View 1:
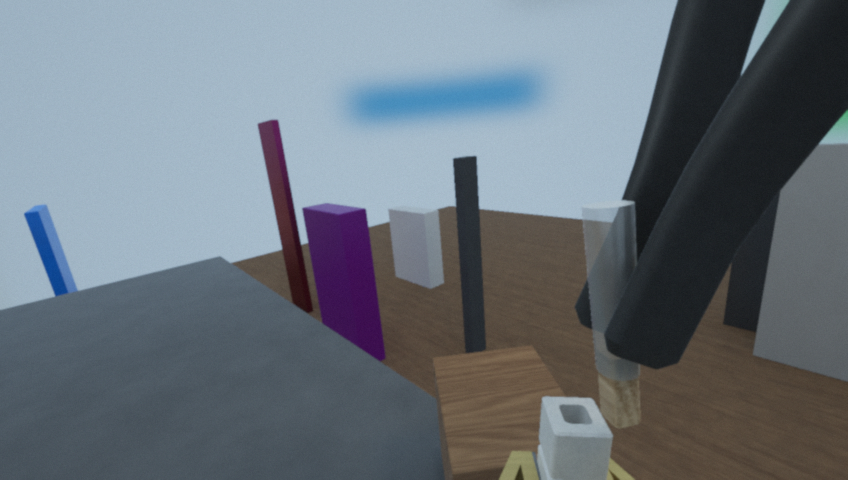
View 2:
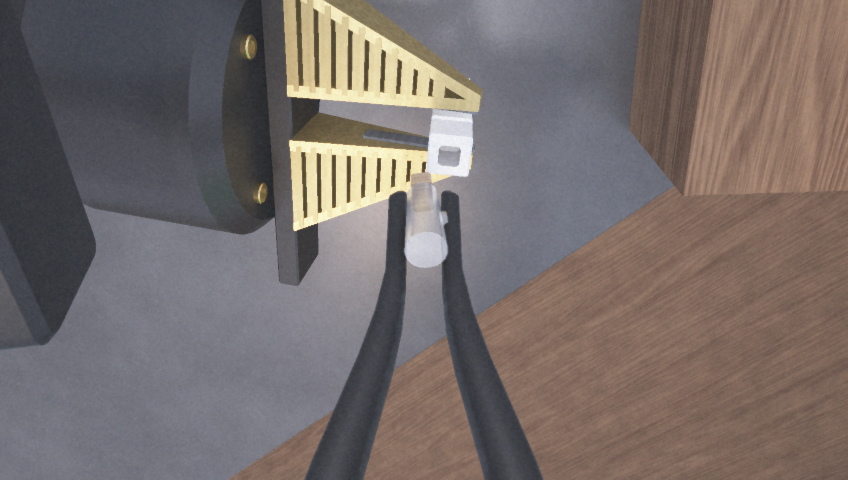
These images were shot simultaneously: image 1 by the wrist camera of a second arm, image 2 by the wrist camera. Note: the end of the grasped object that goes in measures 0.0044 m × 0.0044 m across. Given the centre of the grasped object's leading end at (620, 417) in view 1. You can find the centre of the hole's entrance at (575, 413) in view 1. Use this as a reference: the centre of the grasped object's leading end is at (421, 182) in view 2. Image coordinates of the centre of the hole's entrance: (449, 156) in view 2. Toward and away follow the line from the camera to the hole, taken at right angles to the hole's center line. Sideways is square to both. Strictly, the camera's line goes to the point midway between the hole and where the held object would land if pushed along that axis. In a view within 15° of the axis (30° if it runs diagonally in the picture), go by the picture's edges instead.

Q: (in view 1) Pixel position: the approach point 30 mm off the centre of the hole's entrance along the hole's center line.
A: (593, 244)
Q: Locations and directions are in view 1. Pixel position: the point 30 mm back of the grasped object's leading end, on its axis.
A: (608, 224)
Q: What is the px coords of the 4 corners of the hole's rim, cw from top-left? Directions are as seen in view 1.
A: (557, 403), (584, 404), (594, 424), (565, 423)
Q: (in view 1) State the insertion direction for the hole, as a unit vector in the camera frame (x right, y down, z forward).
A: [0.01, 0.97, 0.25]
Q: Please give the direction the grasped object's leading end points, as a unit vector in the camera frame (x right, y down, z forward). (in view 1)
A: [0.15, 0.97, 0.17]
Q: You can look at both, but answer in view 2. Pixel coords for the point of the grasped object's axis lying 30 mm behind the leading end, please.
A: (425, 242)
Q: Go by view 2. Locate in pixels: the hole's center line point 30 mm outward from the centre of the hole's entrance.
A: (445, 230)
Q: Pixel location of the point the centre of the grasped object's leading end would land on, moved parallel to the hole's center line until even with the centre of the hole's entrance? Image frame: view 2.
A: (422, 173)
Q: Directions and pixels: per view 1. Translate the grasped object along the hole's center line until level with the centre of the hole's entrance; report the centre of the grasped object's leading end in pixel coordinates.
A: (617, 439)
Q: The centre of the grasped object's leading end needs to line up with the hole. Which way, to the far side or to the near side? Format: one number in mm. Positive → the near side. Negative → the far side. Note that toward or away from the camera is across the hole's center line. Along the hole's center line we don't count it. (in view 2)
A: 5
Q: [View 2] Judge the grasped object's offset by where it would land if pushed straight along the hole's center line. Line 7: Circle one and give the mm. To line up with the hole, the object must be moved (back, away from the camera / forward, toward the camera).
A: Forward, toward the camera, 5 mm
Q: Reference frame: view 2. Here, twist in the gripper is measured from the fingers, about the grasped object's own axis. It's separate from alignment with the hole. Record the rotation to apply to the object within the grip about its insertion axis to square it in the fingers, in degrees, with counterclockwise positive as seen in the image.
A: -6°
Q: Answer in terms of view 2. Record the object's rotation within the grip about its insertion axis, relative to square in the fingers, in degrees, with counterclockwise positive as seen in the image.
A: +6°
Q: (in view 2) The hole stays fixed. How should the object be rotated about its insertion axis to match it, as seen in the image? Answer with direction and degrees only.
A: clockwise 11 degrees
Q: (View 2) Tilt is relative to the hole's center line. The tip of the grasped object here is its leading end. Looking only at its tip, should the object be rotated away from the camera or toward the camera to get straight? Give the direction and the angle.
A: Toward the camera, 8°
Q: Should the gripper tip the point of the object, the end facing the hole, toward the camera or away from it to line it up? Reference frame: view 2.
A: Toward the camera
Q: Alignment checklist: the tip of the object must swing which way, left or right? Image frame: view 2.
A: right
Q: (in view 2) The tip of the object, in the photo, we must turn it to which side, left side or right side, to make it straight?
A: right
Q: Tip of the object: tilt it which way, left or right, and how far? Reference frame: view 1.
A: 9° to the left
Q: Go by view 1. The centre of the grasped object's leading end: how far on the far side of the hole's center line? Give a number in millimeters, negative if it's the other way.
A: -3
